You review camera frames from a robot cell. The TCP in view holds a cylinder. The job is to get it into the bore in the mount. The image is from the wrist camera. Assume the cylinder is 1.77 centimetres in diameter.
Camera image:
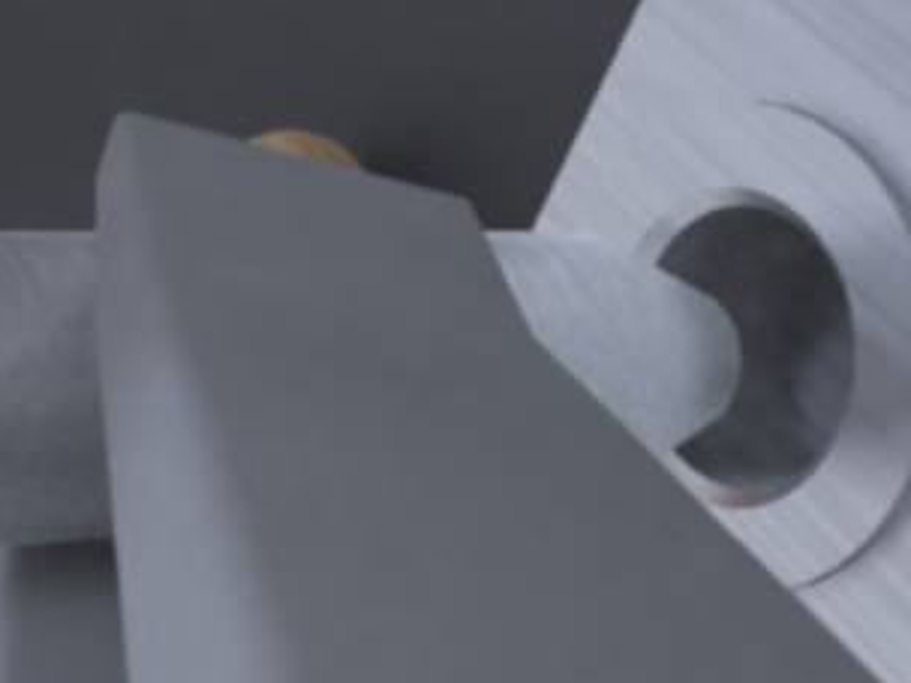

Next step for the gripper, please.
It's lined up and straight, so push it straight in.
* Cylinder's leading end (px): (688, 359)
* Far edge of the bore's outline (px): (623, 353)
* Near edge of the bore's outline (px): (840, 342)
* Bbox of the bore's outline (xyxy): [623, 205, 840, 490]
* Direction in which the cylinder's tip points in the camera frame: [0.86, -0.03, 0.52]
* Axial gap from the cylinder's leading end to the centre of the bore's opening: 0.38 cm
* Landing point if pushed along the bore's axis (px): (727, 357)
